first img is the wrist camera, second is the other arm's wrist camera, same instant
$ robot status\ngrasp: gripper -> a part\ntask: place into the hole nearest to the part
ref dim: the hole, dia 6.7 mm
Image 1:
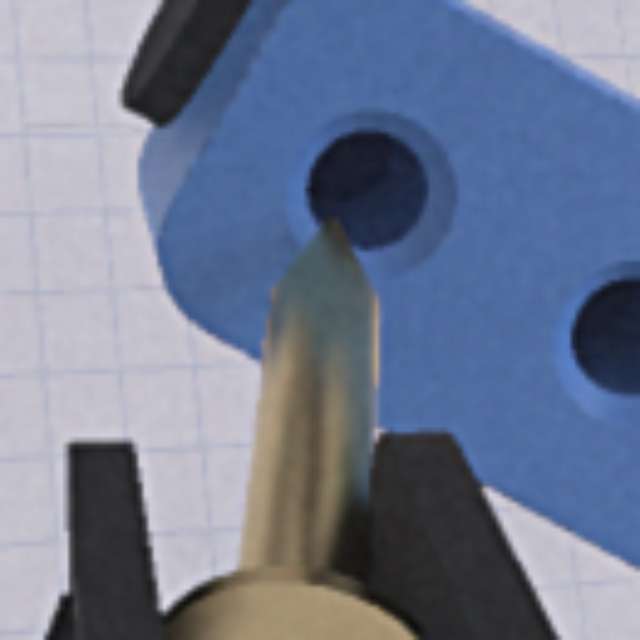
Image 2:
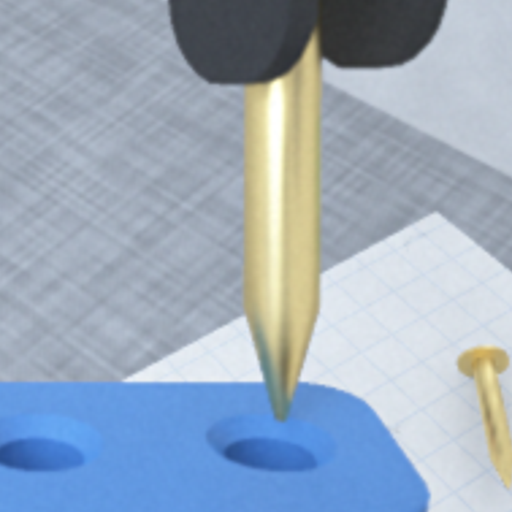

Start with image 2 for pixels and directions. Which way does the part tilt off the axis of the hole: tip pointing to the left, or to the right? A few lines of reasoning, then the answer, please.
Tip at [280, 421]
20 mm back along its center line: [282, 154]
If it were straight, that would be at [302, 161]
The difference has a component of 20.7 px to the left
At about 14.2 px/mm, that's 20.7 / 14.2 = 1.5 mm
Its rear end leans asin(1.5 / 20) = 4° that way, so its tip points to the right
Final answer: right
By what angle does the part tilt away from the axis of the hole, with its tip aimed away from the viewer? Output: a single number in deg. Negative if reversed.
-19
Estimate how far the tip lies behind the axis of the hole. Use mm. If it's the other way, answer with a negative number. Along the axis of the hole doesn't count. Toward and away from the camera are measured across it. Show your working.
Image 2: tip at [280, 421], hole at [271, 441]
Image 1: tip at [331, 224], hole at [371, 196]
Let g be the gap along the axis, d the offset away from image 2's camera, and s the offset to the right in image 2
s ≈ 0.6 mm
In image 2 it looks 1.6 mm out along the axis: 0.9 g + 0.43 d = 1.6
In image 1 it looks -2.7 mm across the axis (right is positive): -0.98 d - 0.18 s = -2.7
Solving: g = 0.5 mm, d = 2.6 mm
Final answer: 2.6
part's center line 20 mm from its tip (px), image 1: [313, 444]
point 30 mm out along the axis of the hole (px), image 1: [488, 361]
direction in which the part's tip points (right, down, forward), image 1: [0.16, -0.36, 0.92]
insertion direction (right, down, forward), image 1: [-0.02, -0.08, 1.00]
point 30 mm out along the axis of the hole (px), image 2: [304, 29]
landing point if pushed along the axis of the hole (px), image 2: [280, 427]
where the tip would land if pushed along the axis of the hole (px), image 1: [329, 222]
